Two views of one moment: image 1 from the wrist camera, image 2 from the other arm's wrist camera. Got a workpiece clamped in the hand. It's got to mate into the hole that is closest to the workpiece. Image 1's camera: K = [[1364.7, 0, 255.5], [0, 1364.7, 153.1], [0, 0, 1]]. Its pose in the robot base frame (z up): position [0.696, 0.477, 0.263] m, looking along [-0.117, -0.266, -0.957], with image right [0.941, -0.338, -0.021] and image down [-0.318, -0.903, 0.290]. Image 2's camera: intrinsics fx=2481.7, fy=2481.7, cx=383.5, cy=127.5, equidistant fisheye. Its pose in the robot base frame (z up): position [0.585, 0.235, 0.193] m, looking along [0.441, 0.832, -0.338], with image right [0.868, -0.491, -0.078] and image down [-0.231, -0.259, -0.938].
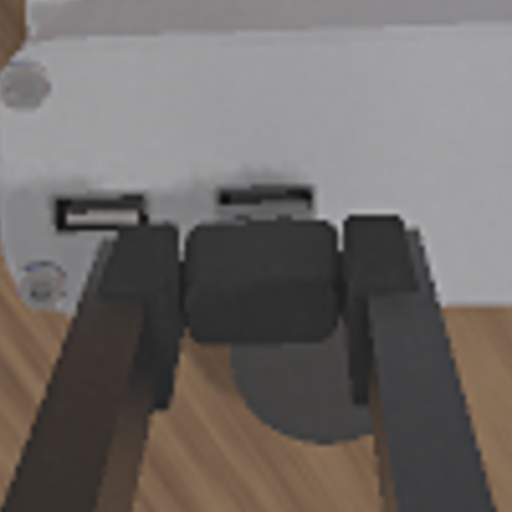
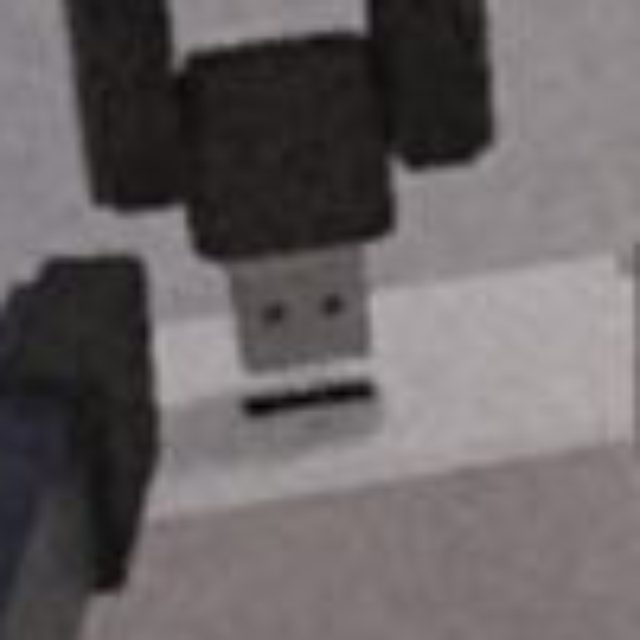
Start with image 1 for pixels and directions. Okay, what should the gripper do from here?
It's lined up and straight, so guide it straight in.
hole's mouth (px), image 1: (265, 208)
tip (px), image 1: (264, 219)
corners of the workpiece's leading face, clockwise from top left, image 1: (217, 204), (310, 201), (311, 234), (218, 237)
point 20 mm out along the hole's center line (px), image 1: (262, 264)
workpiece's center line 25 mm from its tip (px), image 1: (261, 295)
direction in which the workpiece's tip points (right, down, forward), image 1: [0.02, -0.29, 0.96]
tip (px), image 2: (304, 357)
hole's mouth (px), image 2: (309, 399)
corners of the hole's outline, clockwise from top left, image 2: (239, 399), (369, 378), (379, 400), (247, 421)
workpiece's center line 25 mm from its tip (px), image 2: (280, 101)
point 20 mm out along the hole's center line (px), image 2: (289, 199)
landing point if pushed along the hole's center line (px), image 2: (309, 399)
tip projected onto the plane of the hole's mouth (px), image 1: (264, 208)

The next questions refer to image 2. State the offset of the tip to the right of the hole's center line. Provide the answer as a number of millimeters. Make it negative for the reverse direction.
0.0

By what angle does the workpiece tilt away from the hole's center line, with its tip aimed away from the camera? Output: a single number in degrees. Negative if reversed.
0

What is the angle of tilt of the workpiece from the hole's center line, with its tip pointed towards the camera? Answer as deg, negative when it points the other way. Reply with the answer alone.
0
